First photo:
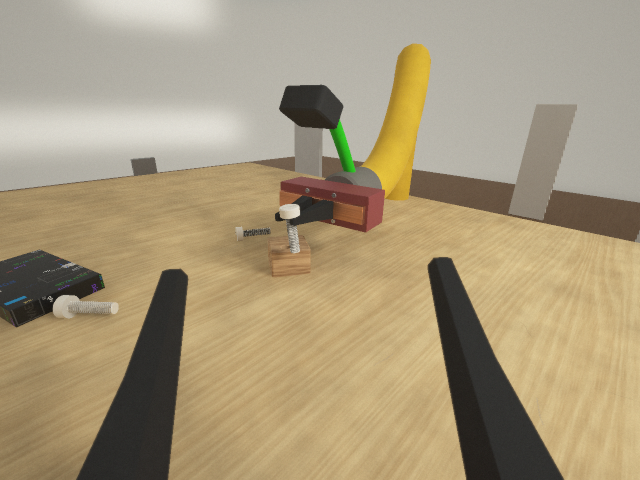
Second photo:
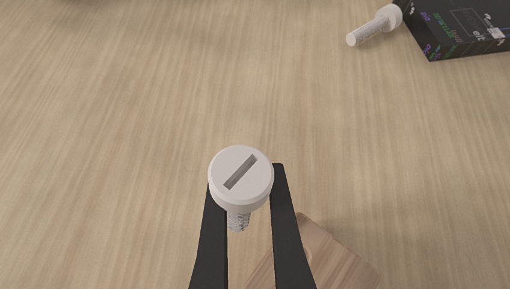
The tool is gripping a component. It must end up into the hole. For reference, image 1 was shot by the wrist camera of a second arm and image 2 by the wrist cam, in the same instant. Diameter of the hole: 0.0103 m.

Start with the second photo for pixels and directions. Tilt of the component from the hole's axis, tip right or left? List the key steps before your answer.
Tip at (237, 220)
30 mm back along its center line: (239, 193)
If it were straight, that would be at (233, 201)
The difference has a component of 6.2 px right
At about 3.04 px/mm, that's 6.2 / 3.04 = 2.0 mm
Its tail end leans asin(2.0 / 30) = 4° that way, so its tip points left
Answer: left
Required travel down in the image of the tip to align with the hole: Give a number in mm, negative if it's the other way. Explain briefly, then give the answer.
Tip at (237, 220), hole at (297, 256)
Gap along the axis ≈ 6.9 mm
Pushed straight in, it lands at (238, 224)
Its miss has a component of 32.3 px up in the image
Scale that way ≈ 2.41 px/mm
Offset = 32.3 / 2.41 = 13.4 mm
Answer: +13.4
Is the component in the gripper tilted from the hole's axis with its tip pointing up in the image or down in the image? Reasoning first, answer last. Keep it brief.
Tip at (237, 220)
30 mm back along its center line: (239, 193)
If it were straight, that would be at (233, 201)
The difference has a component of 8.0 px up in the image
At about 2.97 px/mm, that's 8.0 / 2.97 = 2.7 mm
Its tail end leans asin(2.7 / 30) = 5° that way, so its tip points down in the image
Answer: down
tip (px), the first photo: (295, 251)
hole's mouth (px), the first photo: (285, 246)
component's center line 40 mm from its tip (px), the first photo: (289, 213)
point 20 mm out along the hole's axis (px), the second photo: (305, 251)
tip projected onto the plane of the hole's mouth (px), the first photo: (295, 257)
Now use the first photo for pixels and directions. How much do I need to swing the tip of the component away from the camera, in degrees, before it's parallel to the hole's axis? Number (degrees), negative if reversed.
-1
